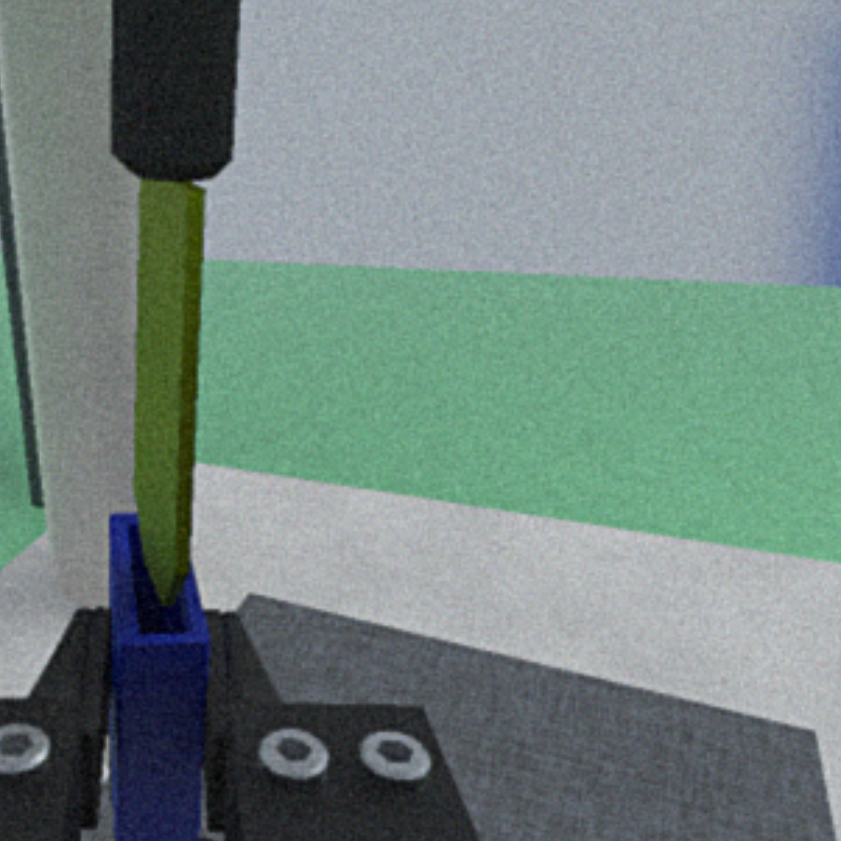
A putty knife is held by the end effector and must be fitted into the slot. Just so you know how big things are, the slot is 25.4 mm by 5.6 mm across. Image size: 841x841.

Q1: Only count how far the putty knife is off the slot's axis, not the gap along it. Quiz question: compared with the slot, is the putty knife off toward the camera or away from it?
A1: Toward it
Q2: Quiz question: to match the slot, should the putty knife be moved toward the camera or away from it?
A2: Away from it
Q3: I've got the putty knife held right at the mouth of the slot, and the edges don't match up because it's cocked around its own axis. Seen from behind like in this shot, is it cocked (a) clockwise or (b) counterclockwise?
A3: b
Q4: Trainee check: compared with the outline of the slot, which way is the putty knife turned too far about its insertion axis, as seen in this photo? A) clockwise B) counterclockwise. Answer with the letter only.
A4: B
